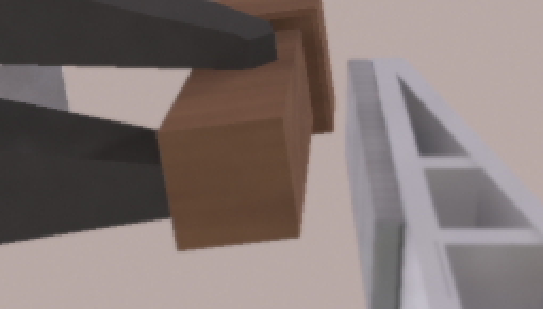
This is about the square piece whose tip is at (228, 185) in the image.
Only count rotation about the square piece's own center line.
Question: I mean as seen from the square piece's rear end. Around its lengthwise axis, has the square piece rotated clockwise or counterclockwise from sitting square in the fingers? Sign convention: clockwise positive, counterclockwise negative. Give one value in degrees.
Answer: 1

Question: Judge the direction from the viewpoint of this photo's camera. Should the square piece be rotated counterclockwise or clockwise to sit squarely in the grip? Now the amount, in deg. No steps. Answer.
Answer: 1° clockwise
